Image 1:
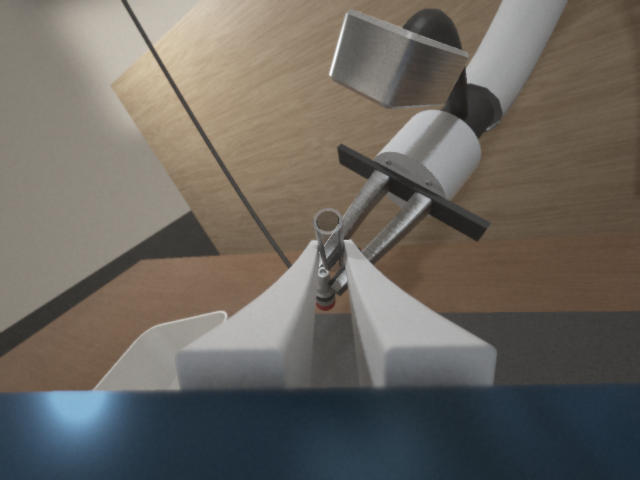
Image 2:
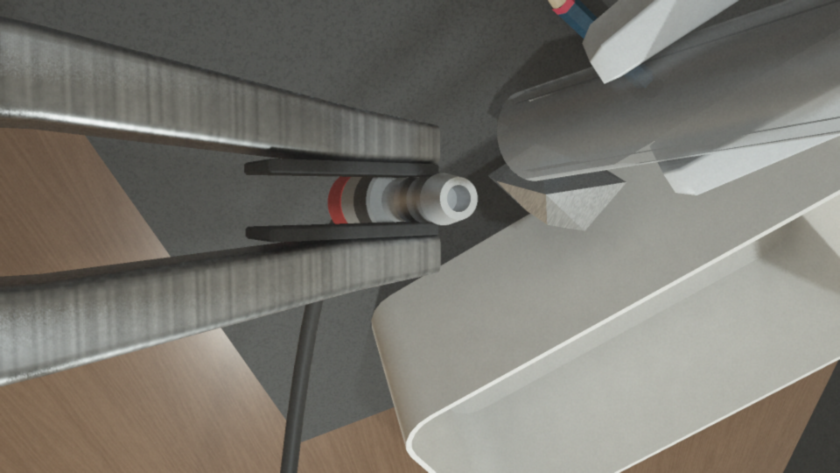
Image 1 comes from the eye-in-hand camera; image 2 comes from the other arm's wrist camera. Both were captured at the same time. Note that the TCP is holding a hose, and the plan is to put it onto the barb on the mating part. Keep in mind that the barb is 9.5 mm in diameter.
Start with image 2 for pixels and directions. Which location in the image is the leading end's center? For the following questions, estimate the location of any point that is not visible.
(529, 136)

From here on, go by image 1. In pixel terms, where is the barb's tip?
(322, 272)

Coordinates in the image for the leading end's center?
(333, 261)

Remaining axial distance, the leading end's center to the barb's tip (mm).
22.1 mm

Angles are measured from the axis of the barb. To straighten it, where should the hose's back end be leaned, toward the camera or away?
It should be leaned away from the camera.

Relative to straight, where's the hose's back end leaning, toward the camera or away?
It's leaning toward the camera.

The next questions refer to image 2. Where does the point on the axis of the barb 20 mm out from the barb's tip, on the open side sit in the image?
(527, 195)

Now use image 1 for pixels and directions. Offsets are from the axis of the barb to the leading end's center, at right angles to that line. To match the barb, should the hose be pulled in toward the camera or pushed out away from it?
Pushed out

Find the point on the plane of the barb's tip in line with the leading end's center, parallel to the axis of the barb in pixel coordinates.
(333, 278)

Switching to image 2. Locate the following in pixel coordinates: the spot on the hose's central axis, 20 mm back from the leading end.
(656, 105)

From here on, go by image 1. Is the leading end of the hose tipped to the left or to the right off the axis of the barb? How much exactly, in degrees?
3° right

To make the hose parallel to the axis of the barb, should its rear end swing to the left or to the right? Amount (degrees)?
3° right

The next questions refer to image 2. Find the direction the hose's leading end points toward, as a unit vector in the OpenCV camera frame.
[-0.53, 0.03, 0.85]

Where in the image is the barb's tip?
(459, 198)

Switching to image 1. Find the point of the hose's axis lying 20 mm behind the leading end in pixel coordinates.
(331, 248)

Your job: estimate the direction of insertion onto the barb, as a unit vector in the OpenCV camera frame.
[0.03, 0.55, 0.84]

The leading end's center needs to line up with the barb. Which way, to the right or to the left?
left

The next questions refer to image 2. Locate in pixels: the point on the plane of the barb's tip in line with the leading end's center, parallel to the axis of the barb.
(453, 150)

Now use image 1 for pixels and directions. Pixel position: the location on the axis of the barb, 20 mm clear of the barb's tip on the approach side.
(321, 256)
